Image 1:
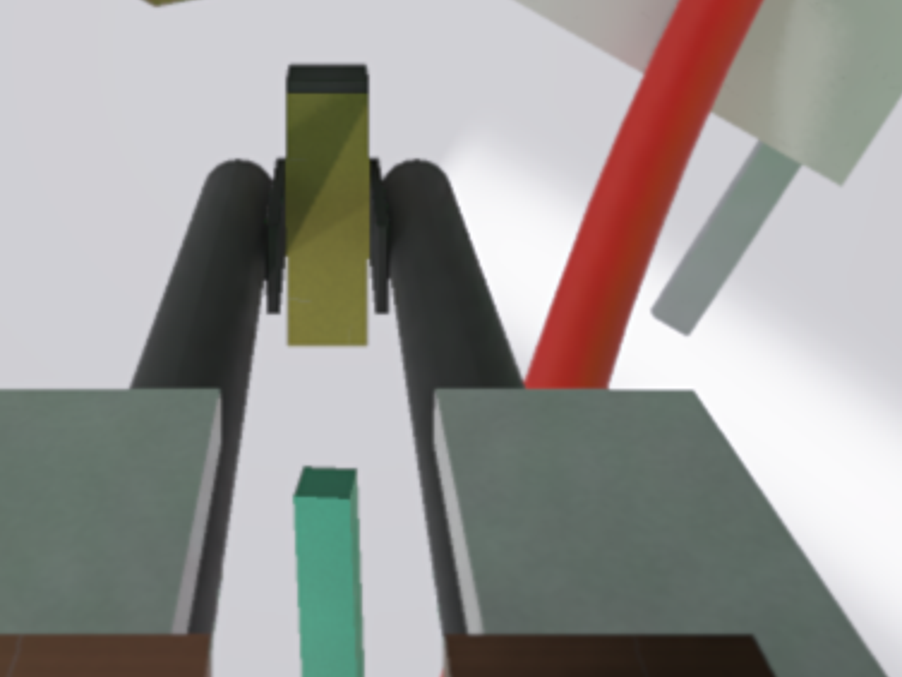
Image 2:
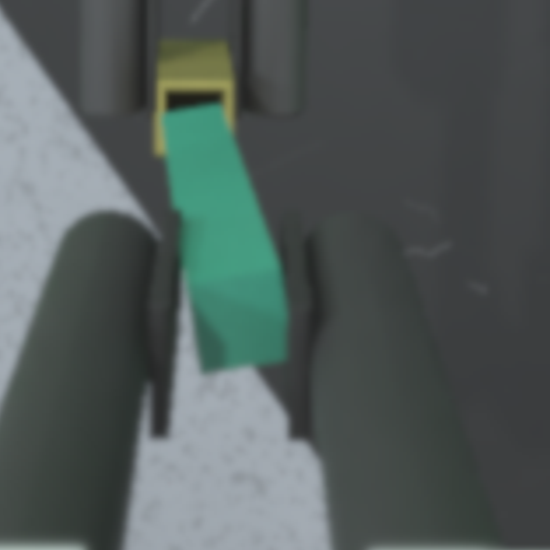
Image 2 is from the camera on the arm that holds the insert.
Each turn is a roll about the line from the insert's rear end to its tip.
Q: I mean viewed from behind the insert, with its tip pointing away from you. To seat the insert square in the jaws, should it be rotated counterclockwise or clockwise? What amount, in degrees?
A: Clockwise, 9°
